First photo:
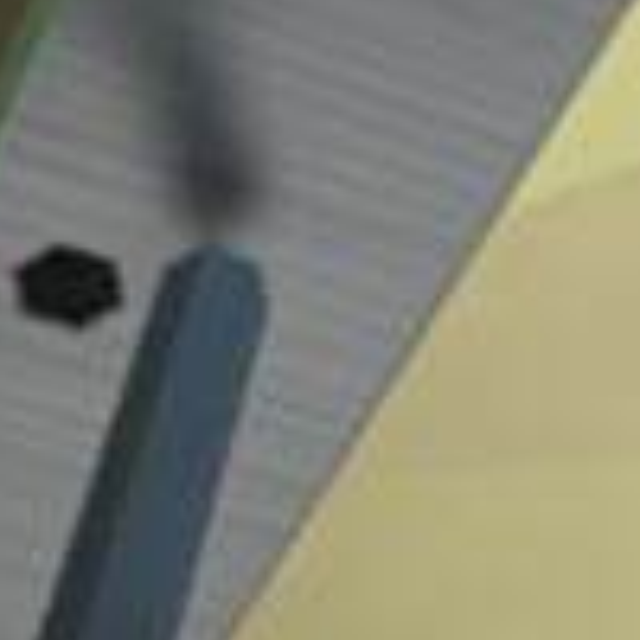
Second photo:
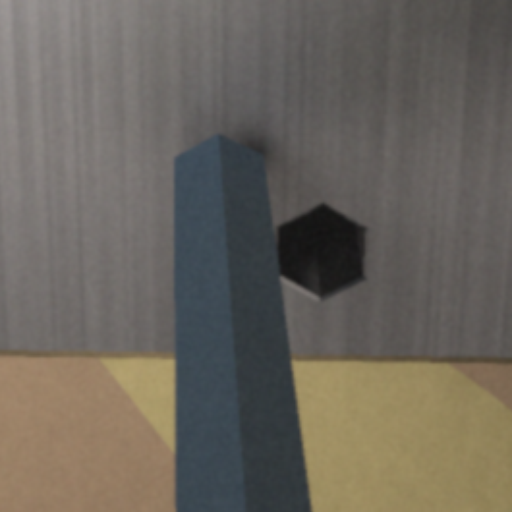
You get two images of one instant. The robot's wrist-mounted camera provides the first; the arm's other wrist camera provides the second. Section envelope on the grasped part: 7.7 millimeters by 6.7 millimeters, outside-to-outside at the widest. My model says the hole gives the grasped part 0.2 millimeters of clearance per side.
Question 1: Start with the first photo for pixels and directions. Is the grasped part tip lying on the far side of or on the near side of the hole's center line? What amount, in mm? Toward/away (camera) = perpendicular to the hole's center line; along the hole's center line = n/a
near side, 5.0 mm

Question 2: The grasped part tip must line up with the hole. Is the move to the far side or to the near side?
far side

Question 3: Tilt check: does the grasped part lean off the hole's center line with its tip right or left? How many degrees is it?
right, 11 degrees

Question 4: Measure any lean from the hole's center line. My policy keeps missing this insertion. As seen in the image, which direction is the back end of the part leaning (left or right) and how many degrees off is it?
Left, 11 degrees
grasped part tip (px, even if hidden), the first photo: (218, 282)
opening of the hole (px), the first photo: (67, 289)
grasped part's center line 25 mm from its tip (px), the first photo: (130, 566)
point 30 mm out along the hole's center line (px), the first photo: (32, 633)
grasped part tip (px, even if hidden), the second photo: (218, 175)
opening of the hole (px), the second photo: (321, 253)
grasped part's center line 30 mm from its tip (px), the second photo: (237, 444)
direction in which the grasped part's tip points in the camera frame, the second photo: [-0.07, -0.48, 0.88]
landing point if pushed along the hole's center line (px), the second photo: (221, 158)
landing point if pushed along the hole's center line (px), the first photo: (219, 241)

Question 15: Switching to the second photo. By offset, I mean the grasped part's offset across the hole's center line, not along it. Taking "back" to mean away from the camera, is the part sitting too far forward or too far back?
too far forward

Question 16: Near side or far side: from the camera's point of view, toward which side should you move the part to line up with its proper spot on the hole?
Far side
